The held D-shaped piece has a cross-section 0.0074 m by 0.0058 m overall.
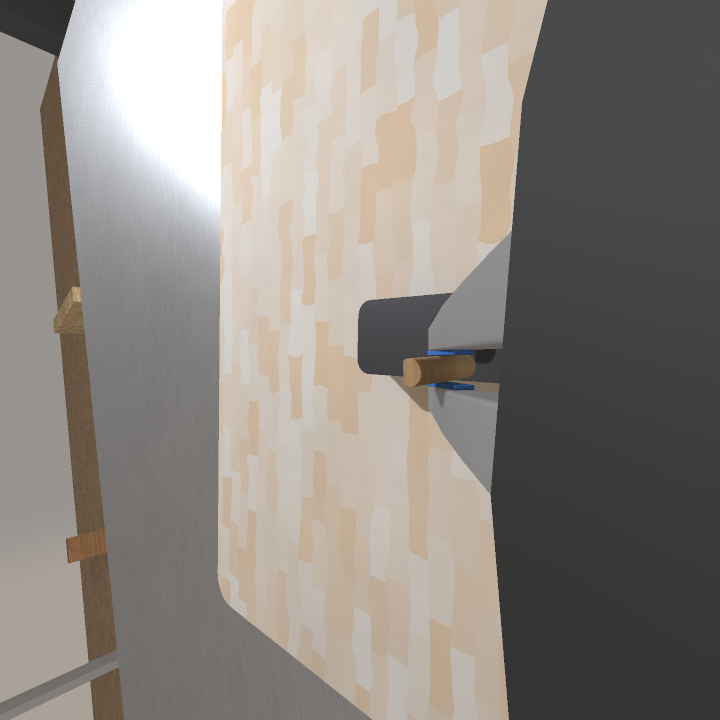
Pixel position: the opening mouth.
(482, 351)
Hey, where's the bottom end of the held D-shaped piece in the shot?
(464, 365)
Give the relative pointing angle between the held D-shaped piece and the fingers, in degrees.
55°
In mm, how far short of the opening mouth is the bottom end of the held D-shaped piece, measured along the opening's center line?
13.8 mm
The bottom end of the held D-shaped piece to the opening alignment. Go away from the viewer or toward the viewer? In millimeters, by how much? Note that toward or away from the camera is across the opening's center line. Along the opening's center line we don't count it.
away, 1.0 mm
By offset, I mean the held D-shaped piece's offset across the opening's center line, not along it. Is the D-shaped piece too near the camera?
Yes
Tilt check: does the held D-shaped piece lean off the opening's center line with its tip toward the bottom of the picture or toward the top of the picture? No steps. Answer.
up
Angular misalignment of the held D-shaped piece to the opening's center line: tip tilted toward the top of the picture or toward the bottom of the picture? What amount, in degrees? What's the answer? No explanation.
up, 3°
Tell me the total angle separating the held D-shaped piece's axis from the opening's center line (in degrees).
4°
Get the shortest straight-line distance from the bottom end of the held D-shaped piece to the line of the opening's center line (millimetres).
4.6 mm
